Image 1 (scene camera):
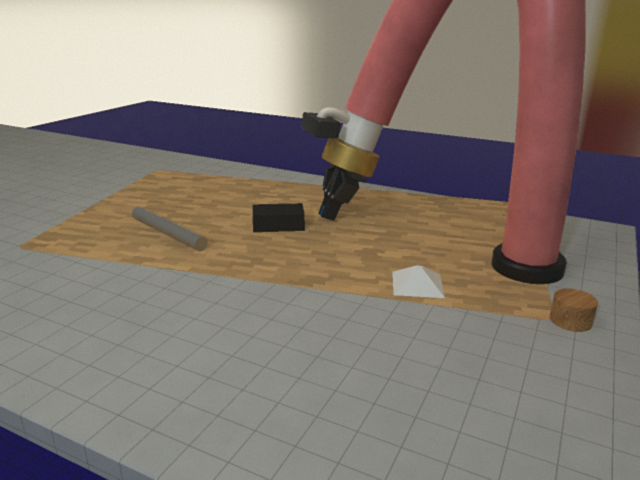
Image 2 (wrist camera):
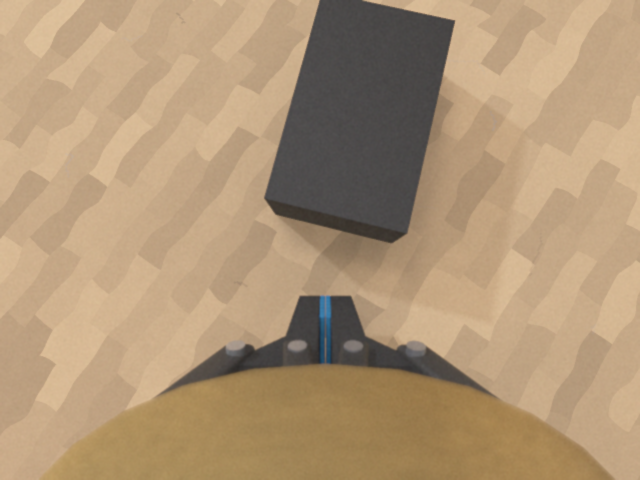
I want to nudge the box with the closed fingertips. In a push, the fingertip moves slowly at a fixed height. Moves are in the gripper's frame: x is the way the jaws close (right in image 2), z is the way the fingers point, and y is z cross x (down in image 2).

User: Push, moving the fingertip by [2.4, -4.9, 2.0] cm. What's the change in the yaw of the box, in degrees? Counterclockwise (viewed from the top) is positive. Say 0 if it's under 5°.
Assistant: 21

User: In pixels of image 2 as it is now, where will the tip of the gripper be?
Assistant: [388, 178]

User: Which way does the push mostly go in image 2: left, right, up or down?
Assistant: up

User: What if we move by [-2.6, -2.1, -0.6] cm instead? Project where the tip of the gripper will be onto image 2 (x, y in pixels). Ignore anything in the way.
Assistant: [243, 274]
